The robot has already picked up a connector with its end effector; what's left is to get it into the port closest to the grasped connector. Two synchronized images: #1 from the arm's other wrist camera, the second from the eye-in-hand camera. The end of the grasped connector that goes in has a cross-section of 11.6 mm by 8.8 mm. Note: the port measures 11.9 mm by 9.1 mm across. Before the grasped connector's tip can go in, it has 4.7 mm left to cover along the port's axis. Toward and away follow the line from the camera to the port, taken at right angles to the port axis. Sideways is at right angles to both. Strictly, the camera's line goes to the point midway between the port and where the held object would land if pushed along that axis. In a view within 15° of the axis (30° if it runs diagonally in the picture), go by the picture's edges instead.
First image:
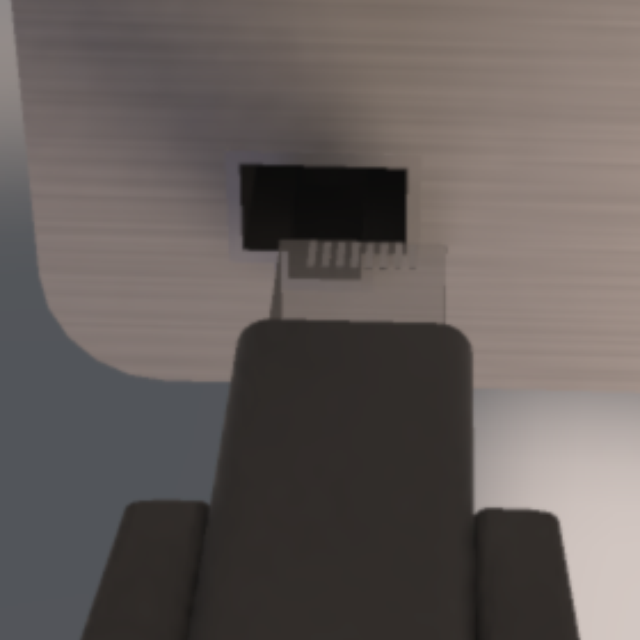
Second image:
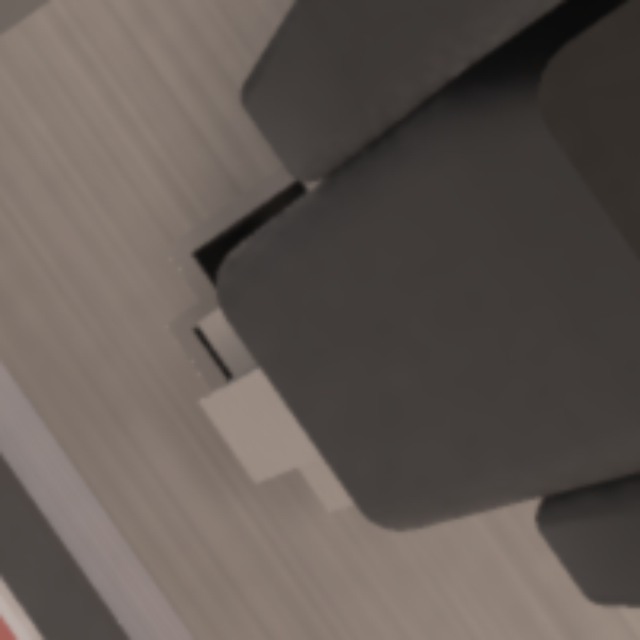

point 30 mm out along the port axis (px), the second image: [483, 204]
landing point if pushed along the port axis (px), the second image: [293, 392]
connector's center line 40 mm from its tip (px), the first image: [336, 635]
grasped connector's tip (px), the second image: [315, 381]
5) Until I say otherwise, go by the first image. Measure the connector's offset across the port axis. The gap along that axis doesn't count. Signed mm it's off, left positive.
-3 mm
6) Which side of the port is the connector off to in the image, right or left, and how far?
Right, 3 mm
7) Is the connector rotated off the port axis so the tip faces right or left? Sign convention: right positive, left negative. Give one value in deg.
0.0
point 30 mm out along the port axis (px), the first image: [298, 440]
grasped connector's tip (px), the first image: [363, 281]
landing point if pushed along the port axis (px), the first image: [365, 249]
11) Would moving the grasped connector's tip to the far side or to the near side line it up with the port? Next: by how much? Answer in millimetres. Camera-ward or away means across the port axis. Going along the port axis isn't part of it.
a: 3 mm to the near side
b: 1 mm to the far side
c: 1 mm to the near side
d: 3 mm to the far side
a
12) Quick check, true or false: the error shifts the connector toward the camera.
False
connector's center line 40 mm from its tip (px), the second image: [580, 247]
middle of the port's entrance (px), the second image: [310, 309]
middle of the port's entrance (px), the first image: [323, 209]
